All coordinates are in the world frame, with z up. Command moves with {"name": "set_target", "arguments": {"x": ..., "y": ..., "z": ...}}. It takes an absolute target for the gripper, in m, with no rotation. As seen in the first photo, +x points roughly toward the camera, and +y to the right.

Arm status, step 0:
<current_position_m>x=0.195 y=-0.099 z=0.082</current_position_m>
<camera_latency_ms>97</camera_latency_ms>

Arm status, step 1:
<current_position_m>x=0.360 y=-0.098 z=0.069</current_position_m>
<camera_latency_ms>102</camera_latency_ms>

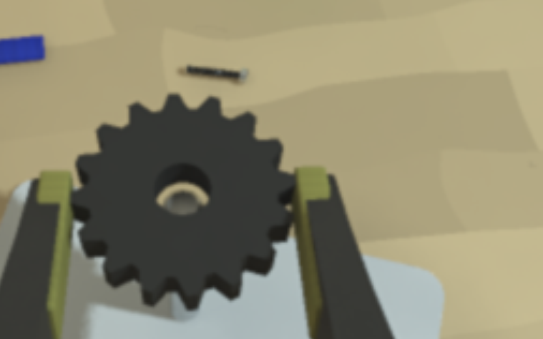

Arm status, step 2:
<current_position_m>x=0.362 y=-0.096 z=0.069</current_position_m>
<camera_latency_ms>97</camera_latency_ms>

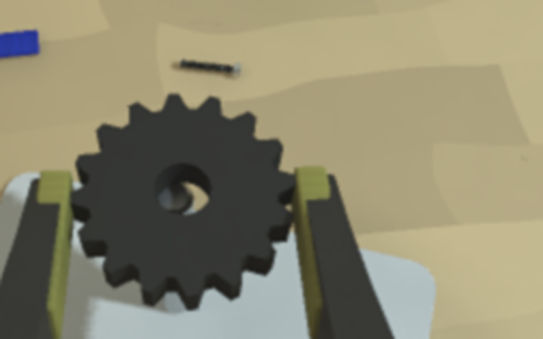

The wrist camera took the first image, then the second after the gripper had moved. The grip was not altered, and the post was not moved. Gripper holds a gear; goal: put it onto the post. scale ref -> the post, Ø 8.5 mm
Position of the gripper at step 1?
x=0.360 y=-0.098 z=0.069

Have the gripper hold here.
{"name": "set_target", "arguments": {"x": 0.362, "y": -0.096, "z": 0.069}}
